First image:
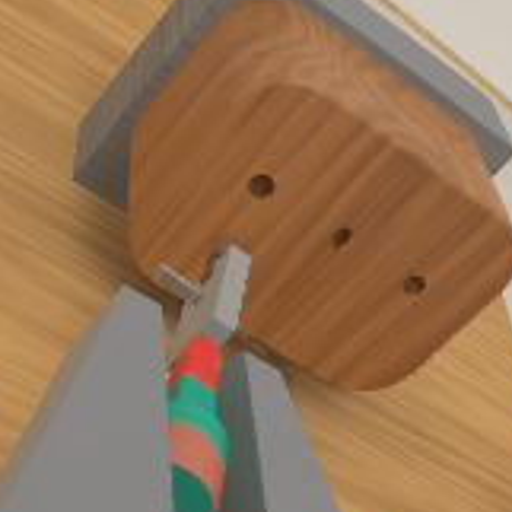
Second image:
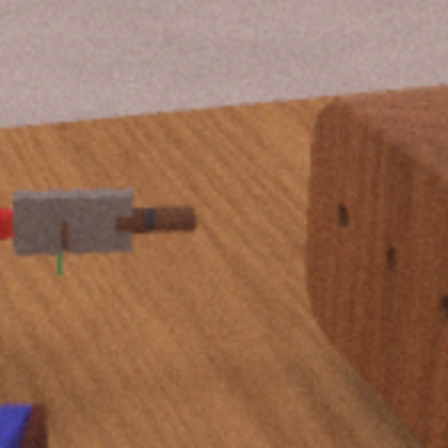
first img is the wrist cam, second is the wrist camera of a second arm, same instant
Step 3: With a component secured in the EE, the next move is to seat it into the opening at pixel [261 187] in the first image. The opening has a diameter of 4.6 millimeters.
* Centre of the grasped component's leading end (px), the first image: (226, 245)
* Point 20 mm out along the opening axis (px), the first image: (270, 255)
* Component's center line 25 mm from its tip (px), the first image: (205, 328)
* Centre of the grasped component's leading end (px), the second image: (194, 218)
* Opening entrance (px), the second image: (342, 216)
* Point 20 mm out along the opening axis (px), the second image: (236, 234)
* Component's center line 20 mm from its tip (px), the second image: (77, 221)
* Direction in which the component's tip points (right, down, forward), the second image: [0.98, -0.02, 0.20]
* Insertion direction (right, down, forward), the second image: [0.92, -0.13, 0.38]
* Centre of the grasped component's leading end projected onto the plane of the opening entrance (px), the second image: (320, 199)
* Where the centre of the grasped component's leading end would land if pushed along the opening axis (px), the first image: (219, 162)
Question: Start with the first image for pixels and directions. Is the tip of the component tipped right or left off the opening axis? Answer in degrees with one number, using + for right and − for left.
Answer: 8
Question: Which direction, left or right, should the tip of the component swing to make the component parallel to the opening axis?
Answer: Left
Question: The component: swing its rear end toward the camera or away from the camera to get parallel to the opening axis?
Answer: Away
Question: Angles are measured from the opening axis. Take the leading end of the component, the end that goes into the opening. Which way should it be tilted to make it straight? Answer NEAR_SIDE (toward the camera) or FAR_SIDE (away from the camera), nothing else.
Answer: NEAR_SIDE
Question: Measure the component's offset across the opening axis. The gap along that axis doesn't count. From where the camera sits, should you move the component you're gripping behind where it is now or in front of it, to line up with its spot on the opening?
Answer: Behind
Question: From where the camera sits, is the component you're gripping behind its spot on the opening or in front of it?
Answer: In front
